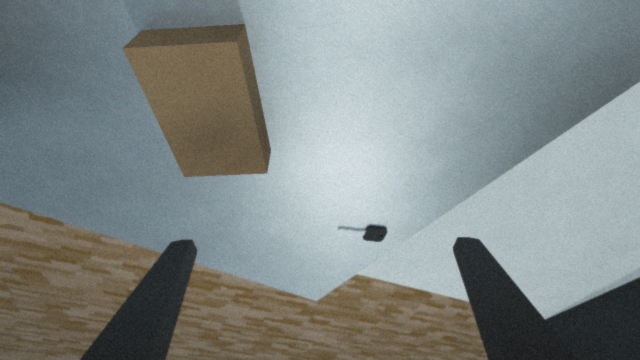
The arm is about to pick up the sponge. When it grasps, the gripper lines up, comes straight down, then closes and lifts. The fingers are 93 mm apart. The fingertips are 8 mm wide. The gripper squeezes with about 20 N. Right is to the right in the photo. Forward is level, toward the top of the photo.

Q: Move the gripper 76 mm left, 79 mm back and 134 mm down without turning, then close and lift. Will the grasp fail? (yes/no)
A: yes

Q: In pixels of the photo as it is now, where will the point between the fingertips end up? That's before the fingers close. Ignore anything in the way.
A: (229, 163)

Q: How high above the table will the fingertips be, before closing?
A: 8 mm
